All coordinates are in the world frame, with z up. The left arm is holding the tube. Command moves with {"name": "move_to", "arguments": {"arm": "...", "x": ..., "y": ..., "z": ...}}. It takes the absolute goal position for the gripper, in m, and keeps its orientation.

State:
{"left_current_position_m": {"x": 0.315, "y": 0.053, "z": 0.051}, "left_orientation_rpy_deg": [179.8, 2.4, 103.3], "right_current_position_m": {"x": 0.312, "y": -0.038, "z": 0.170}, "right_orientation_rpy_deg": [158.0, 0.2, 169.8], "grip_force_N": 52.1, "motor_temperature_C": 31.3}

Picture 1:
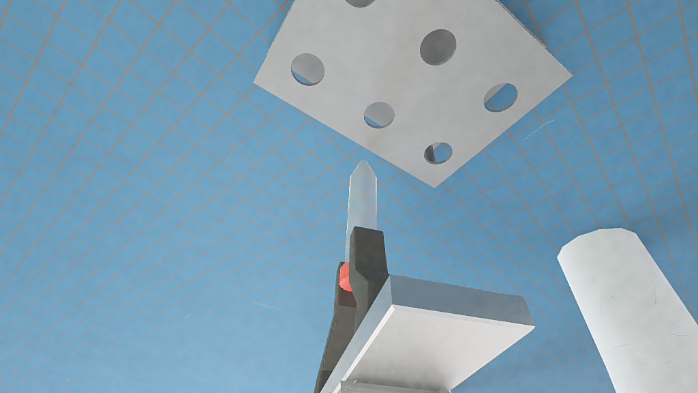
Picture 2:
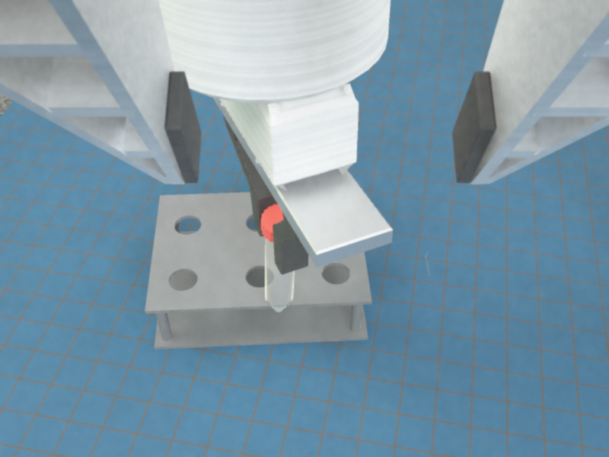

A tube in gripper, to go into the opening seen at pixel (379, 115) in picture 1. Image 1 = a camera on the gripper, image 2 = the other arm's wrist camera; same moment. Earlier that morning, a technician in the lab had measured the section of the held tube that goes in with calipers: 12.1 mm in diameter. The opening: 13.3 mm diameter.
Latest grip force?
52.1 N
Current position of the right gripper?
{"x": 0.312, "y": -0.038, "z": 0.170}
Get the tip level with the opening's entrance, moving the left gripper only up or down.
{"name": "move_to", "arguments": {"arm": "left", "x": 0.315, "y": 0.053, "z": 0.047}}
